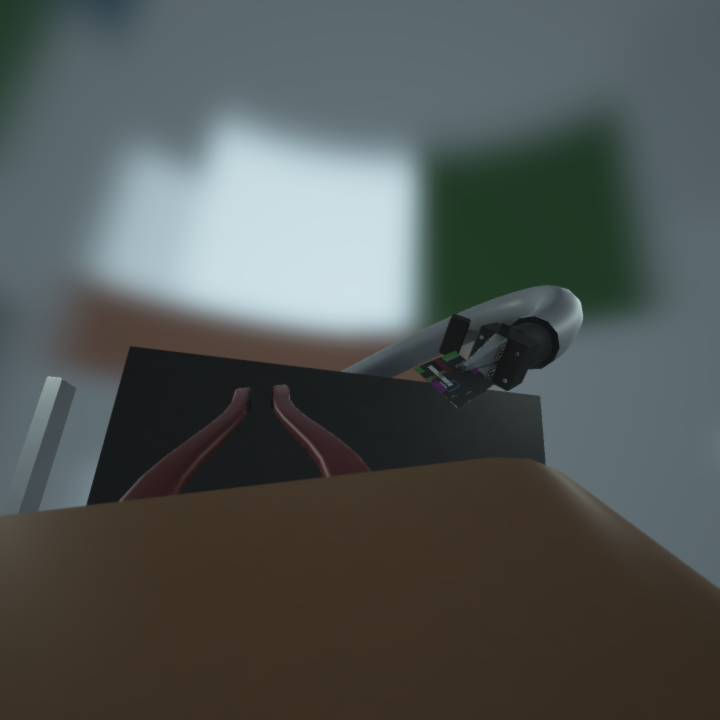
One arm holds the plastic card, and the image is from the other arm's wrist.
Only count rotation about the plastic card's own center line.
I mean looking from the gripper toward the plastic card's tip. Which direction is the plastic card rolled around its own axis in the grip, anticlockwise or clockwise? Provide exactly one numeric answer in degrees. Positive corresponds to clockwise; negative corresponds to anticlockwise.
-15
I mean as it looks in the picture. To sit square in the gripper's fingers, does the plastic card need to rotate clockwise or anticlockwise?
anticlockwise
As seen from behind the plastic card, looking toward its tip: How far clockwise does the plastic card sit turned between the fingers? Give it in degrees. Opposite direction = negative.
-15
